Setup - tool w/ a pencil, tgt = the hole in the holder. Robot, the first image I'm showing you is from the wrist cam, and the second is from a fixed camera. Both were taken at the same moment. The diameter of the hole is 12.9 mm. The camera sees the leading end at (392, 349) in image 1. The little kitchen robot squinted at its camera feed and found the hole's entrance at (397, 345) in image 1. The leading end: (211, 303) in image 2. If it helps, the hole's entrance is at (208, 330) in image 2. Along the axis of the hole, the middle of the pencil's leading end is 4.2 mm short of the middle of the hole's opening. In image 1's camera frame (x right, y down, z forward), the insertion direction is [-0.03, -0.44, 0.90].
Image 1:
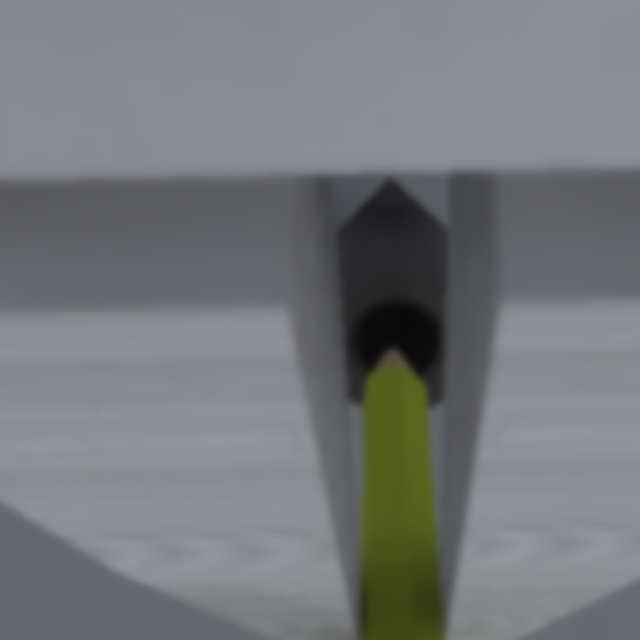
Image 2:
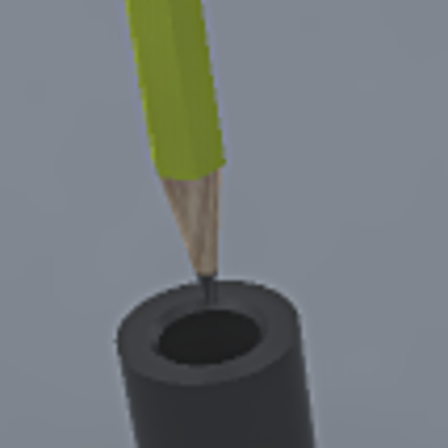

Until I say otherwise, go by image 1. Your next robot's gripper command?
It's lined up and straight, so guide it straight in.
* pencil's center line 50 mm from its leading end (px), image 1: (396, 479)
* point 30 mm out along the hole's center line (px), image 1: (399, 415)
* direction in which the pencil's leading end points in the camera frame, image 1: [-0.03, -0.44, 0.90]
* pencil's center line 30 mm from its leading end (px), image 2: (175, 81)
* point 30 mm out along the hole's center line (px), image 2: (172, 113)
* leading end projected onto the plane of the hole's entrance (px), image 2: (215, 331)
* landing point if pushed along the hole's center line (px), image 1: (392, 340)
